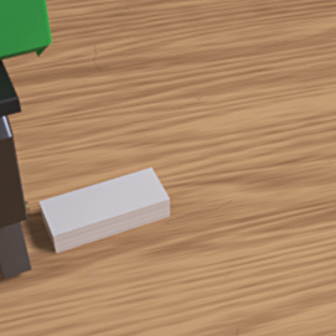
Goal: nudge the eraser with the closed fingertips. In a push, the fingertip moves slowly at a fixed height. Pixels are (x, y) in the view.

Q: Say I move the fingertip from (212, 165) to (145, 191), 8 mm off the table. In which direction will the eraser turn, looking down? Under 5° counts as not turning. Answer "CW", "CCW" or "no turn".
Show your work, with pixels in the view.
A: In the view, it goes mostly left.
The center of mass is at (105, 209).
The push's line passes through the center of mass.
Pushing left, through the center of mass, slides it with almost no turn.
Answer: no turn
